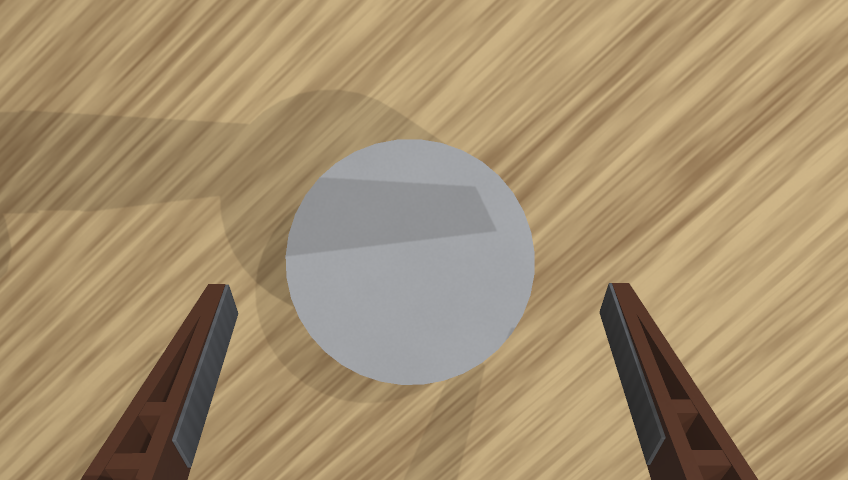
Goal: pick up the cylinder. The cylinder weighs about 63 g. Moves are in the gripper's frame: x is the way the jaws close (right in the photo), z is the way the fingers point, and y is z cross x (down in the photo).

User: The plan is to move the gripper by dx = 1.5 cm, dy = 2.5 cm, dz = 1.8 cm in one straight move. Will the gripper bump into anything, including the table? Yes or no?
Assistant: Yes

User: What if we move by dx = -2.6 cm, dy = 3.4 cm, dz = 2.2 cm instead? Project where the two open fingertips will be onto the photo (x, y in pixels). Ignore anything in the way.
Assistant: [187, 321] and [467, 320]

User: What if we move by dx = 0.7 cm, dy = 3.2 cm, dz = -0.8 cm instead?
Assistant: [283, 412] and [611, 411]
